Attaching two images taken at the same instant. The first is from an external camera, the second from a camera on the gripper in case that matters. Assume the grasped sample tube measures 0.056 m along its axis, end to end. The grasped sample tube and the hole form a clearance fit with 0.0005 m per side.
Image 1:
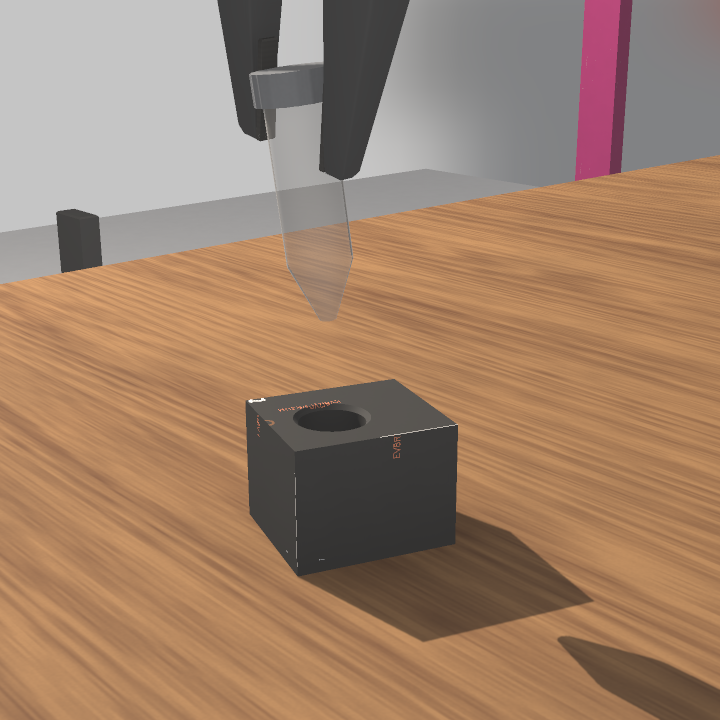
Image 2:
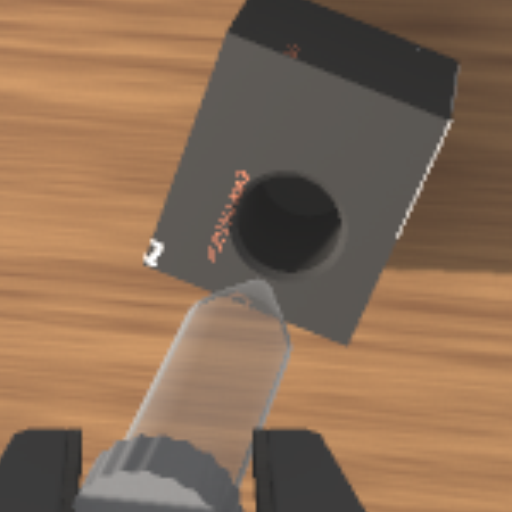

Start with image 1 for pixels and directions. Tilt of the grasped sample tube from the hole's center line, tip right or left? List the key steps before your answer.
Tip at (328, 319)
50 mm back along its center line: (296, 94)
If it were straight, that would be at (325, 92)
The difference has a component of 28.7 px left
At about 4.72 px/mm, that's 28.7 / 4.72 = 6.1 mm
Its back end leans asin(6.1 / 50) = 7° that way, so its tip points right
Answer: Right
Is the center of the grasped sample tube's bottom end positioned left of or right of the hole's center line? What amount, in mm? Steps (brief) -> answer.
Tip at (328, 319), hole at (332, 417)
Gap along the axis ≈ 23.4 mm
Pushed straight in, it lands at (329, 416)
Its miss has a component of 2.6 px left
Scale that way ≈ 4.31 px/mm
Offset = 2.6 / 4.31 = 0.6 mm
Answer: Left, 0.6 mm
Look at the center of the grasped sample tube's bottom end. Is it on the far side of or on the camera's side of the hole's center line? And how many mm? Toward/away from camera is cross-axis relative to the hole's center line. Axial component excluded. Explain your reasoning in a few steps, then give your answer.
Image 1: tip at (328, 319), hole at (332, 417)
Image 2: tip at (258, 290), hole at (287, 227)
Let g be the gap along the axis, d the offset away from image 1's camera, and s the offset to the right in image 1
s ≈ -0.6 mm
In image 1 it looks 22.2 mm out along the axis: 0.93 g + 0.36 d = 22.2
In image 2 it looks -1.0 mm across the axis (right is positive): -0.91 d + 0.42 s = -1.0
Solving: g = 23.6 mm, d = 0.8 mm
Answer: Far side, 0.8 mm
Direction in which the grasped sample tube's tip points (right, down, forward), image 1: [0.13, 0.94, 0.33]
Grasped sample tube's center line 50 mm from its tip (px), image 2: (162, 507)
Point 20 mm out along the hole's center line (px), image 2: (269, 281)
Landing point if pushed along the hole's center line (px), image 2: (281, 226)
